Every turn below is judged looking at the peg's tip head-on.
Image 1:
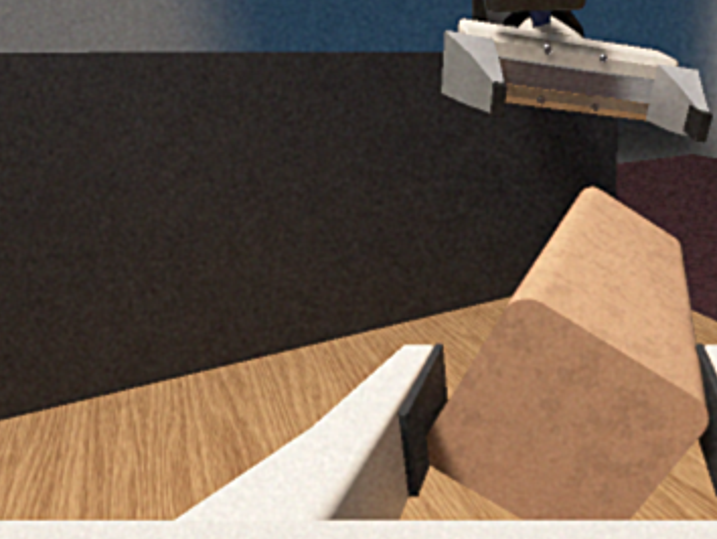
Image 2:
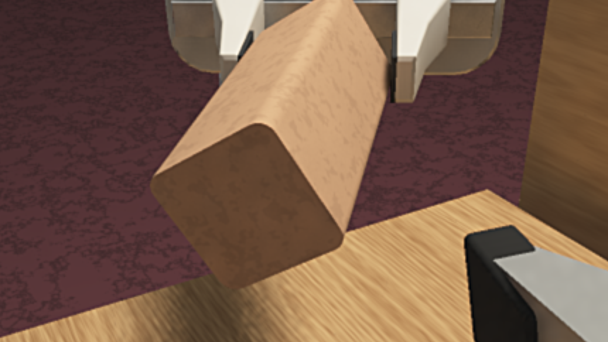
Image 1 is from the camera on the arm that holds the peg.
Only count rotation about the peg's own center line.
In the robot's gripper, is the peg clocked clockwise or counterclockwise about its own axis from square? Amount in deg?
counterclockwise, 32 deg
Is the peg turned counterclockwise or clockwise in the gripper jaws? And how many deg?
counterclockwise, 32 deg
